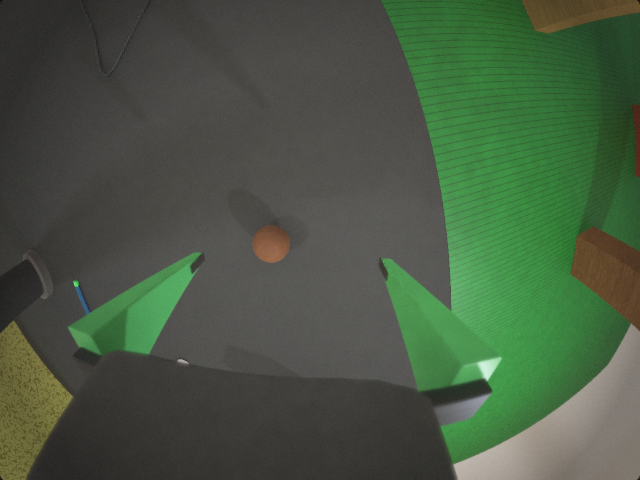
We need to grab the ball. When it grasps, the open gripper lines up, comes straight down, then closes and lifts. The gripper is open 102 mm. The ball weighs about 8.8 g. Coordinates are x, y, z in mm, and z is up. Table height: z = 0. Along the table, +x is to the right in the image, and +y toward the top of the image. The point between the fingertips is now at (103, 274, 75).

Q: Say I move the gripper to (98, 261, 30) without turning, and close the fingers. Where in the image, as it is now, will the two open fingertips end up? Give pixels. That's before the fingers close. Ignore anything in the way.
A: (225, 246) and (358, 250)

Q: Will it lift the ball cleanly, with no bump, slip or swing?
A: No.
